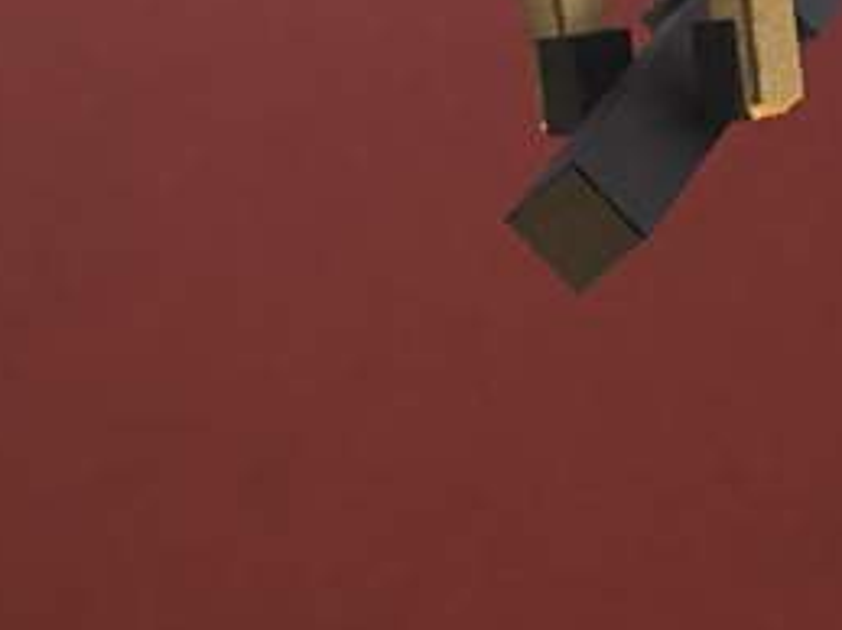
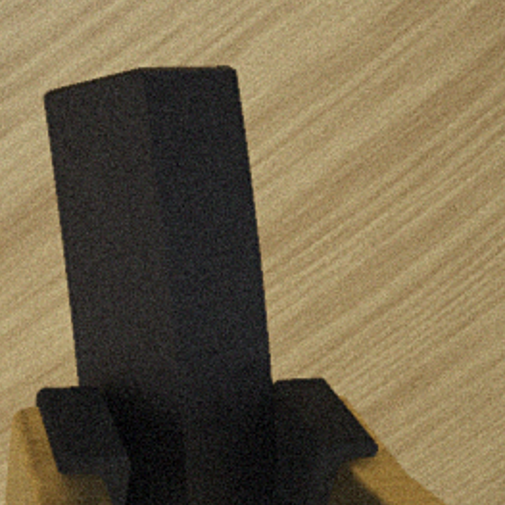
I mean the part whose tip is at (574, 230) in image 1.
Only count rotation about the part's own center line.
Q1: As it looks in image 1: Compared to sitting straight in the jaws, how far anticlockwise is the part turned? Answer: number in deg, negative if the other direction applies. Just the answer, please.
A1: 30.1
